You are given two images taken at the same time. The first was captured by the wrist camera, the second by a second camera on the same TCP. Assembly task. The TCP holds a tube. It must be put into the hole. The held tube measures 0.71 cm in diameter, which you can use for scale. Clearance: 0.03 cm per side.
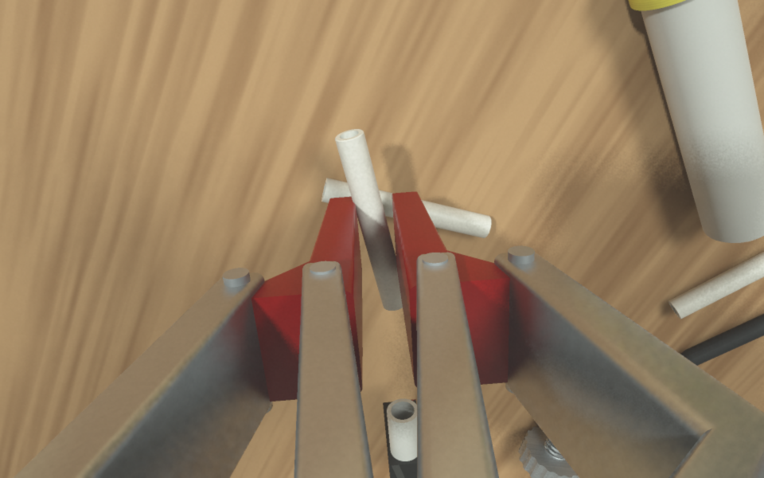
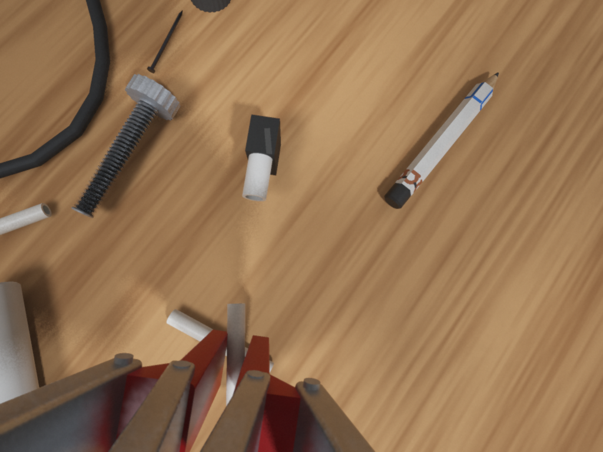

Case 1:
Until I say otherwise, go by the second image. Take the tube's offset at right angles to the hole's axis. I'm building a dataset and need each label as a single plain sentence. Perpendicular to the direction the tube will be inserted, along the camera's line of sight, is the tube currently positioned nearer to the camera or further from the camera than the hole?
It is positioned nearer to the camera.
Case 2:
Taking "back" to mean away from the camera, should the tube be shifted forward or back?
back
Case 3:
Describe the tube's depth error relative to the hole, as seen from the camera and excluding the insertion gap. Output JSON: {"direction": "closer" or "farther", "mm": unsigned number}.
{"direction": "closer", "mm": 2}
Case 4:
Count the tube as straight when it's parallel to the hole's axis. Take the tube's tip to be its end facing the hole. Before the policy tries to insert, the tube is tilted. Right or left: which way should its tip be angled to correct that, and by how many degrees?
Right, 9 degrees
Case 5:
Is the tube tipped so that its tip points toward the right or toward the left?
Its tip points toward the left.
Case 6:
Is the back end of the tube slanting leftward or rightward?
It slants rightward.
